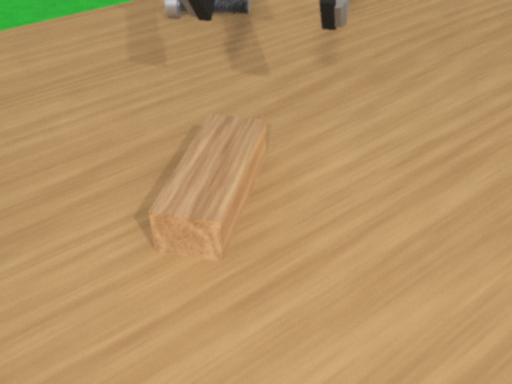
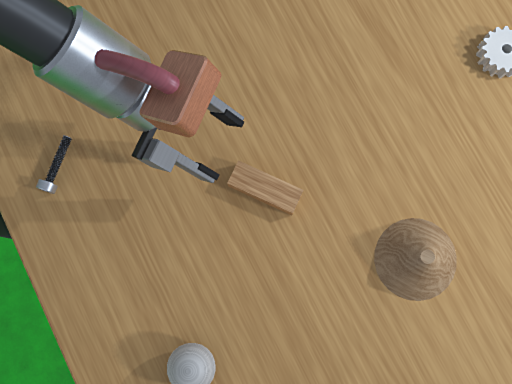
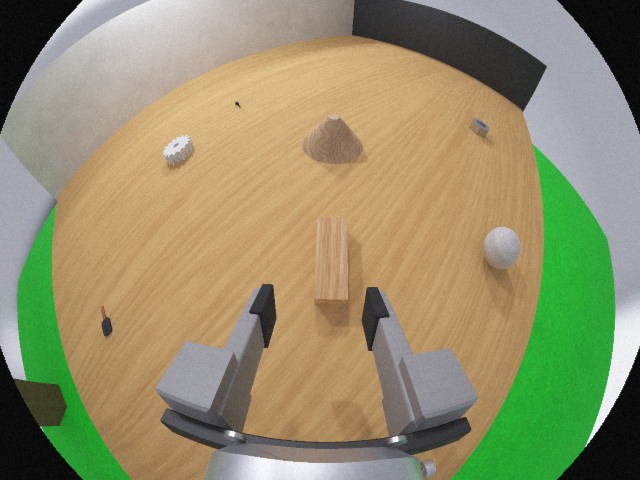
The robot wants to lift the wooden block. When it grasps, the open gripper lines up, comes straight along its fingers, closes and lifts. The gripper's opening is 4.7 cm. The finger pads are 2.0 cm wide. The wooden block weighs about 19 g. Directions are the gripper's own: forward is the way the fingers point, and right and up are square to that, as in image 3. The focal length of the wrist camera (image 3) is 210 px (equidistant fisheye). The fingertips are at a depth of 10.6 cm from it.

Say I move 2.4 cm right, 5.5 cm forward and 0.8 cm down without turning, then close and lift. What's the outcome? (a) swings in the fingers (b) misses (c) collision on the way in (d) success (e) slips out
c

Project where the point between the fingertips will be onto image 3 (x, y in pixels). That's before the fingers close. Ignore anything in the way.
[351, 271]

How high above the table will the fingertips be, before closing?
1.5 cm
